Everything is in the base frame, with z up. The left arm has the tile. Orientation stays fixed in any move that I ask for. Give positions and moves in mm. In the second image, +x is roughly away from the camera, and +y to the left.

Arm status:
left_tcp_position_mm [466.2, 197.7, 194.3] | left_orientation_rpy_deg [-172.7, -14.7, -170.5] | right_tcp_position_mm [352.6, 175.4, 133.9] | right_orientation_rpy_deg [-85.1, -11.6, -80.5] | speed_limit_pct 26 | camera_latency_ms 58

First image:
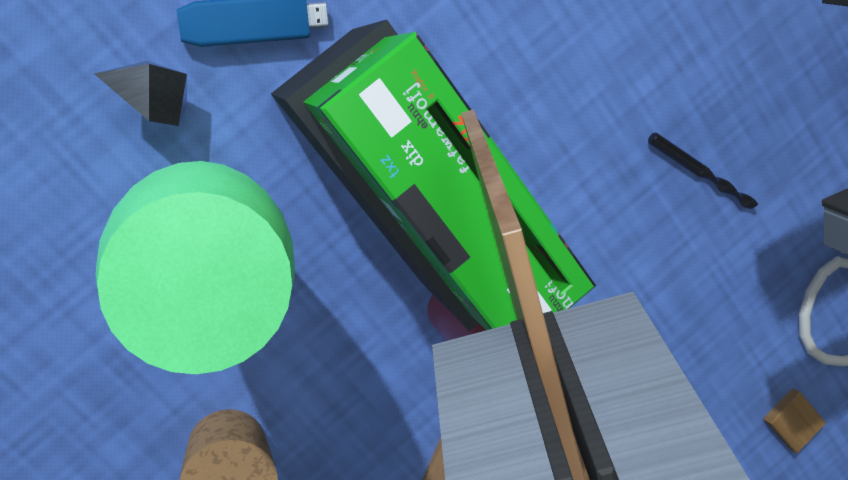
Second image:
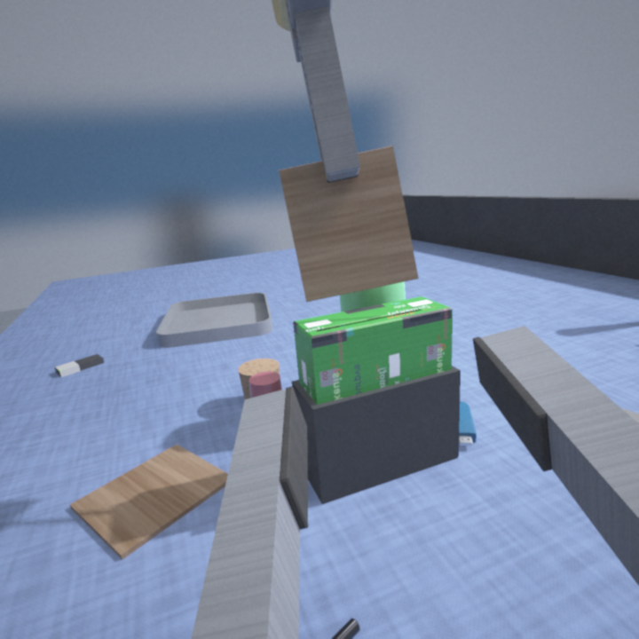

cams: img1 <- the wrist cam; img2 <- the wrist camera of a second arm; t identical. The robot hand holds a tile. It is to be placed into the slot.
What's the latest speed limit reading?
26%
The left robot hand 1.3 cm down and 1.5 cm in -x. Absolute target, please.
[451.2, 197.7, 181.3]
